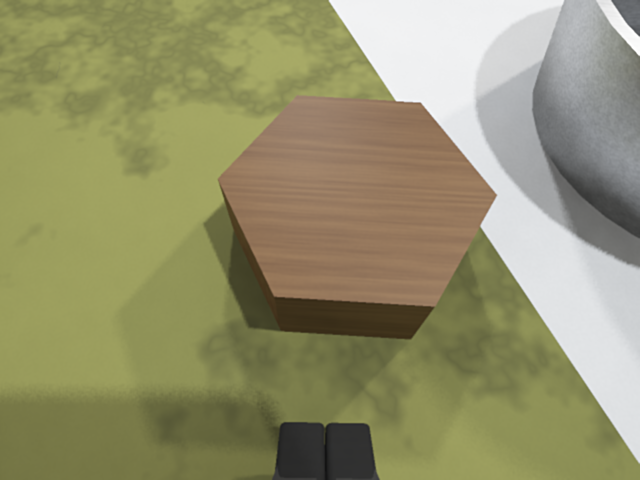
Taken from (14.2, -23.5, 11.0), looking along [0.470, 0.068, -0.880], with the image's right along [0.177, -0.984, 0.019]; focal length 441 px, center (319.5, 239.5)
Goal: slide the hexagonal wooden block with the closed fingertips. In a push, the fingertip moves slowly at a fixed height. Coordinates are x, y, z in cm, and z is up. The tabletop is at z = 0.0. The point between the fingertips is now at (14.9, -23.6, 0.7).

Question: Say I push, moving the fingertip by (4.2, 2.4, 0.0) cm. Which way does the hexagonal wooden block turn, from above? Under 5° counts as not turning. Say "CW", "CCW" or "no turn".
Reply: CW
